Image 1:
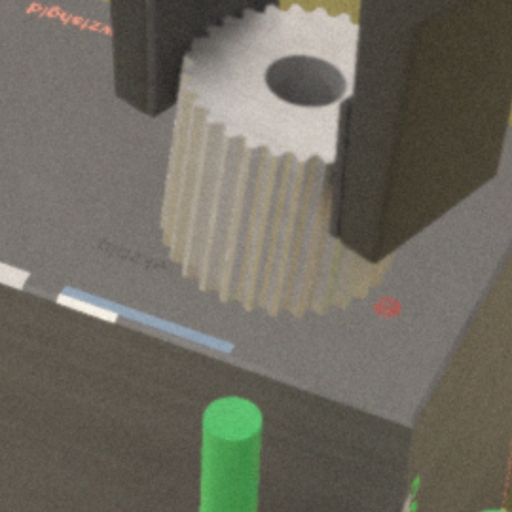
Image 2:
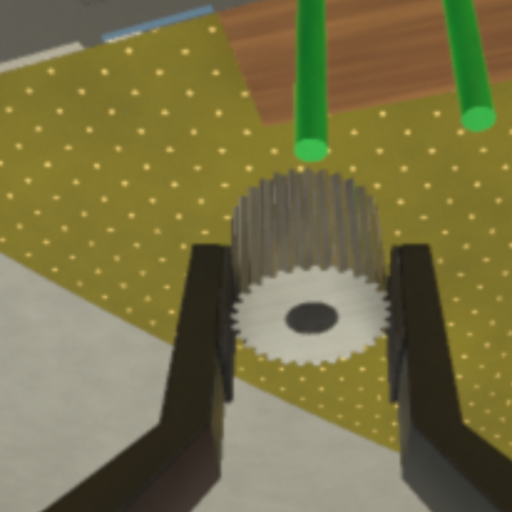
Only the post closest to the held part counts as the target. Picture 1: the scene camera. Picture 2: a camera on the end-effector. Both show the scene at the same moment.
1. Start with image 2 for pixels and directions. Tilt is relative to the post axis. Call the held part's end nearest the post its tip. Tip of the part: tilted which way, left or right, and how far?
3° to the left
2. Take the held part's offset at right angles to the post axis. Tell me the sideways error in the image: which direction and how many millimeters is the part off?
Left, 0.9 mm
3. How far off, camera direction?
6.1 mm too close to the camera.
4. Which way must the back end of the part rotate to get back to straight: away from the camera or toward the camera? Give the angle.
Away from the camera, 5°
